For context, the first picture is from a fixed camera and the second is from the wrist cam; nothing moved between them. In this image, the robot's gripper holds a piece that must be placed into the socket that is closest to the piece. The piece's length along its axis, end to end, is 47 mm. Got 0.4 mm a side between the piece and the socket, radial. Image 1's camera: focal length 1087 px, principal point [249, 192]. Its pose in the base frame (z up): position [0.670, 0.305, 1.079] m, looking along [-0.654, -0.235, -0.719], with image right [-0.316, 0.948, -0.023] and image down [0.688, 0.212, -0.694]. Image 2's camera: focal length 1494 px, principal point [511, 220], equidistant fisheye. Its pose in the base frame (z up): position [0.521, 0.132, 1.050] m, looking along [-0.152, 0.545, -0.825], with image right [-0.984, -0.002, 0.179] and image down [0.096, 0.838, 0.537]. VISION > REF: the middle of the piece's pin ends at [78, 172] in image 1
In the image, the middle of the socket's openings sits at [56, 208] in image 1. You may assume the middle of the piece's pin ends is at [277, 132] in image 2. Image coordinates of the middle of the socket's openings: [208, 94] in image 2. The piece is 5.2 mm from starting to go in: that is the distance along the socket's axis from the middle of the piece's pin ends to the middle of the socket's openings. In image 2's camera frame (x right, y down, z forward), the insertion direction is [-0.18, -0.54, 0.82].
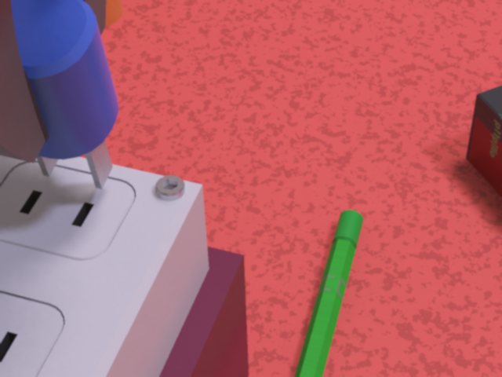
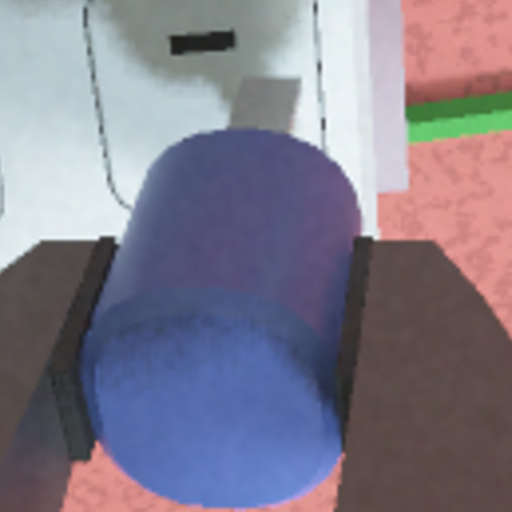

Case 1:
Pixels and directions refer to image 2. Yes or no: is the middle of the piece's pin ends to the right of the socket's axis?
yes
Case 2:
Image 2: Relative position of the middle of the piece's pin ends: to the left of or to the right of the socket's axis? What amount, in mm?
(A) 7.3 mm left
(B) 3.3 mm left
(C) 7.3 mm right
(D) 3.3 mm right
C
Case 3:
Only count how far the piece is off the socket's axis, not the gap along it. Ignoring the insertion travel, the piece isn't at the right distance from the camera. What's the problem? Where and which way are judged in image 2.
It's too far from the camera.
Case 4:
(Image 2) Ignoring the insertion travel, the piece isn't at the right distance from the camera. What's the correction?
Bring it closer to the camera.
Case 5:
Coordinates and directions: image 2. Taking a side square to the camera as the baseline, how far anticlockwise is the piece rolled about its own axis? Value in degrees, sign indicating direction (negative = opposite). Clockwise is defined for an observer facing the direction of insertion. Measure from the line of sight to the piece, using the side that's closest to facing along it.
17
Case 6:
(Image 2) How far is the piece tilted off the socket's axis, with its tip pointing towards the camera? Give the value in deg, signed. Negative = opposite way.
1
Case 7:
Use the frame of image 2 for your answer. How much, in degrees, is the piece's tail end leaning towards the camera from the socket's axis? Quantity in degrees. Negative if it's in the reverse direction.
-1
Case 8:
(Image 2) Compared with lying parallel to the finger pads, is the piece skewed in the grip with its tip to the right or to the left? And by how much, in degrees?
0 degrees
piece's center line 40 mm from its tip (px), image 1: [36, 50]
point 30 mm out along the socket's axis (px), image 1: [34, 106]
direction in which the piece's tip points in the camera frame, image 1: [0.07, 0.56, 0.82]
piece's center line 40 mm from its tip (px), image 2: [221, 364]
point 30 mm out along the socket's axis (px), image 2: [210, 243]
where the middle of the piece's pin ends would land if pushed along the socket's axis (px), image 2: [275, 109]
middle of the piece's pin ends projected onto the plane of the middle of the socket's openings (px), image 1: [81, 188]
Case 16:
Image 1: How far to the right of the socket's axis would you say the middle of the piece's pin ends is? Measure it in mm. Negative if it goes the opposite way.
6.2
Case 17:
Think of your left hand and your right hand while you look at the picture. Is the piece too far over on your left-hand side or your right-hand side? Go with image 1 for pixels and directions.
It's too far over on the right-hand side.
